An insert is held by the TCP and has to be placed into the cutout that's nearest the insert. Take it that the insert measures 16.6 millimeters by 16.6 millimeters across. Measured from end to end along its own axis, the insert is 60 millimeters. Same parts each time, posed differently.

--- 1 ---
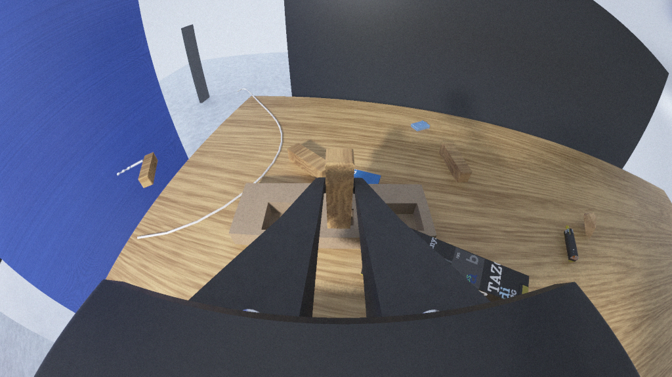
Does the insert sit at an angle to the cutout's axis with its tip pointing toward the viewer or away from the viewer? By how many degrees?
3 deg toward
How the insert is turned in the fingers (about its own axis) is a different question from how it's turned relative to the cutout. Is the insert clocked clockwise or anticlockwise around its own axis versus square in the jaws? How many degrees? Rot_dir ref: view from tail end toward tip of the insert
0 deg
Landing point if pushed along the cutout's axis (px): [338, 233]
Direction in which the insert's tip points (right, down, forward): [0.00, 0.73, 0.68]

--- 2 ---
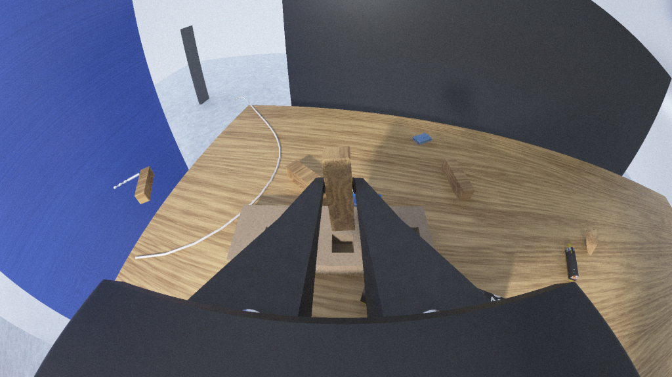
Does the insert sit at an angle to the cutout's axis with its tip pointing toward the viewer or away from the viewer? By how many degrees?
8 deg toward
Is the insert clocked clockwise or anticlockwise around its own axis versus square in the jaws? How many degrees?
0 deg
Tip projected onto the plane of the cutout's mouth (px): [342, 243]
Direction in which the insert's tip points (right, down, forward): [0.09, 0.79, 0.60]

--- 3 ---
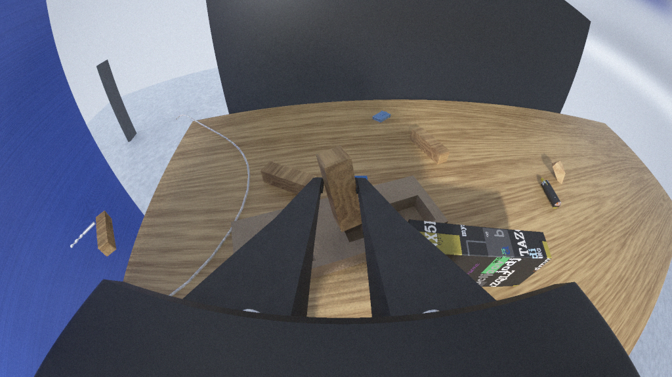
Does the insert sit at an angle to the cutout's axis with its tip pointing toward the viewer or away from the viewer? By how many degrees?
3 deg toward
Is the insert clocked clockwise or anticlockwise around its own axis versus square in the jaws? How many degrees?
21 deg anticlockwise
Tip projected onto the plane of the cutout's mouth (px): [347, 230]
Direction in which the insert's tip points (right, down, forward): [0.18, 0.74, 0.65]
